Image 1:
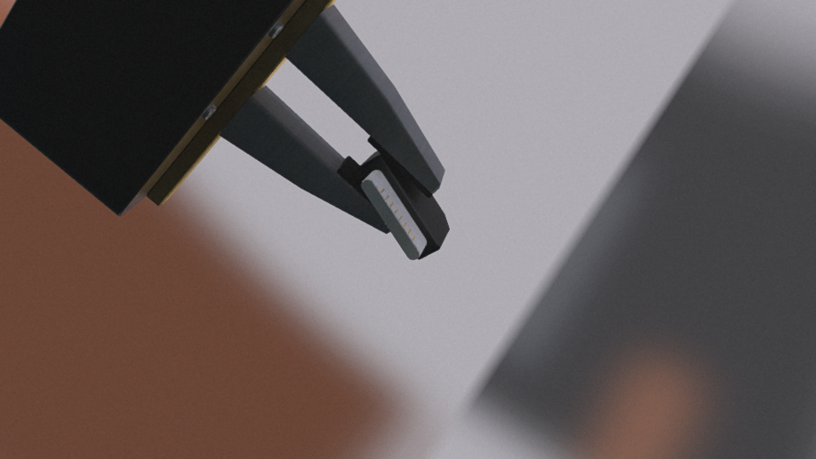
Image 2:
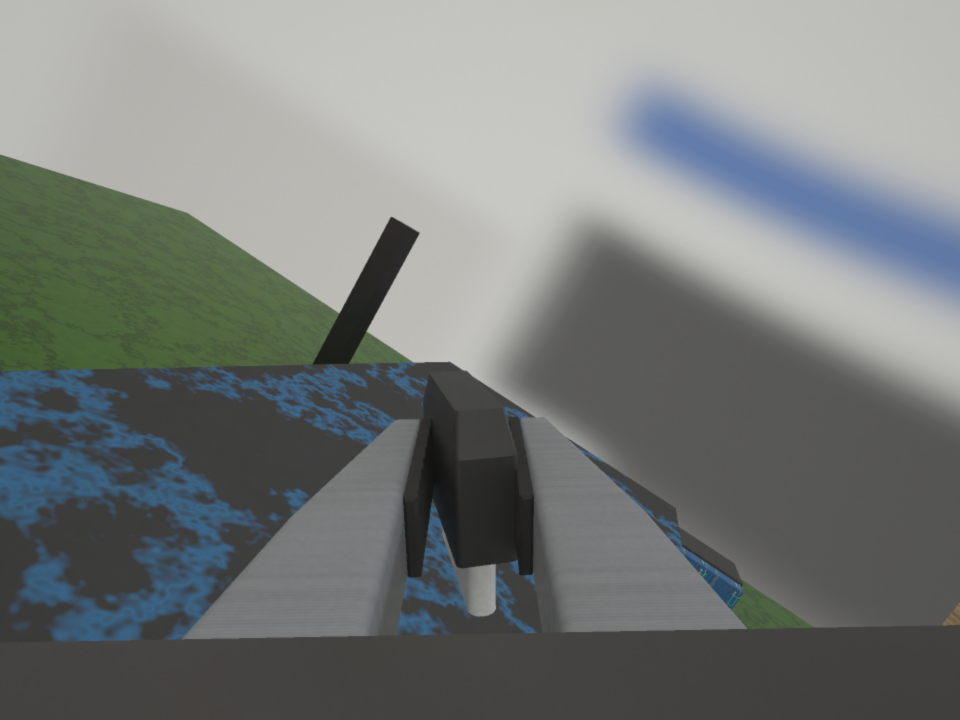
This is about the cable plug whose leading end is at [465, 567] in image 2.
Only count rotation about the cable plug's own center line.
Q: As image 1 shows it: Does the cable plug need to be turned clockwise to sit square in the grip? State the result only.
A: no

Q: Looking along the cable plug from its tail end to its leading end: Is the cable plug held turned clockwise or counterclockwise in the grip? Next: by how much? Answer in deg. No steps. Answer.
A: 12.4° counterclockwise

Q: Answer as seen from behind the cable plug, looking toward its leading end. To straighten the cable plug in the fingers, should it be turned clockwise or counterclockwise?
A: clockwise

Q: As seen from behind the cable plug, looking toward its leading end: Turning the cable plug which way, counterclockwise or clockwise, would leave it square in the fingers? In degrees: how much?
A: 12.4° clockwise
